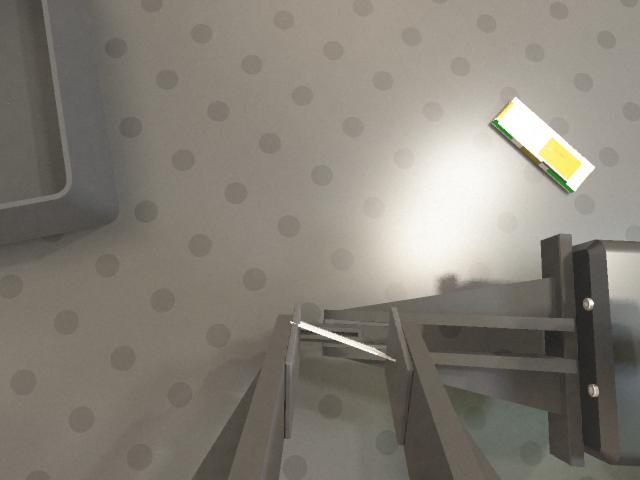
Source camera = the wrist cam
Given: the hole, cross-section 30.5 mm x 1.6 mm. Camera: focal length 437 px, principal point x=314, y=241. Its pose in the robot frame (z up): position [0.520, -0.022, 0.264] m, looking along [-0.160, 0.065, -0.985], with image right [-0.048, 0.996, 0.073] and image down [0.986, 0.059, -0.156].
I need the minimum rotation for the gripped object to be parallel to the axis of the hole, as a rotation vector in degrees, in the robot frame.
[0, 0, 0]
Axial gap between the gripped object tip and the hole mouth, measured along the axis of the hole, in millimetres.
Unclear from nearly end-on: about 6 to 25 mm. A look from the side would settle it.
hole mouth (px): x=320, y=333
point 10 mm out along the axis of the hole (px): x=320, y=333
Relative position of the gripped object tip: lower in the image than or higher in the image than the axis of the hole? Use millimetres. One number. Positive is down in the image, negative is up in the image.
+0.4
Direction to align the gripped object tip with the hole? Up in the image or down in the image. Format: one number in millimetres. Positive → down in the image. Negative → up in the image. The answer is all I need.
-0.4
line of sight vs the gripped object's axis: 3 degrees
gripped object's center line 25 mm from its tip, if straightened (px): x=338, y=337
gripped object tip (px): x=336, y=334
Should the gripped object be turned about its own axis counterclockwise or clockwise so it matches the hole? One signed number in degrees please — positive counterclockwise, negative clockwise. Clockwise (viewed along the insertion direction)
+17
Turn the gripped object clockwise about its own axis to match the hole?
no
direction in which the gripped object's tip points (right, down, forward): [0.02, 0.18, 0.98]
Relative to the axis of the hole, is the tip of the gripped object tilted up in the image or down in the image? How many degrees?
0 degrees
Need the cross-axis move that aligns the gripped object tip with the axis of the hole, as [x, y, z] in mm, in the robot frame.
[-0.1, -6.0, -0.6]
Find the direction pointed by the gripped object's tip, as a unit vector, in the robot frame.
[0.02, 0.09, -1.00]
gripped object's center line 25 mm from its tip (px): x=338, y=337
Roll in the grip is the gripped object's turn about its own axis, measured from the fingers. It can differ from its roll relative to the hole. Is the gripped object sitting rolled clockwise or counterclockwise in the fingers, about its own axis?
clockwise
